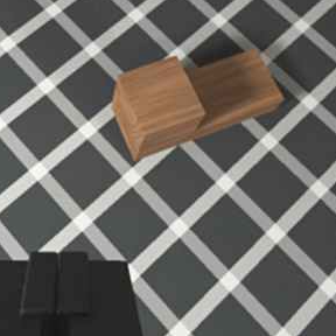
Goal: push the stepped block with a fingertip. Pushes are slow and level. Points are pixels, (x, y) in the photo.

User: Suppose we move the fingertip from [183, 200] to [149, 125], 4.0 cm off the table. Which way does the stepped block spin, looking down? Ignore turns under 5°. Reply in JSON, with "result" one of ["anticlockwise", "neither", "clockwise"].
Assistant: {"result": "clockwise"}

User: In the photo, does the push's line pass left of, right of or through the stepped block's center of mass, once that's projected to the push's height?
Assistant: Left of it

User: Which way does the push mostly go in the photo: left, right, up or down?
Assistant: up
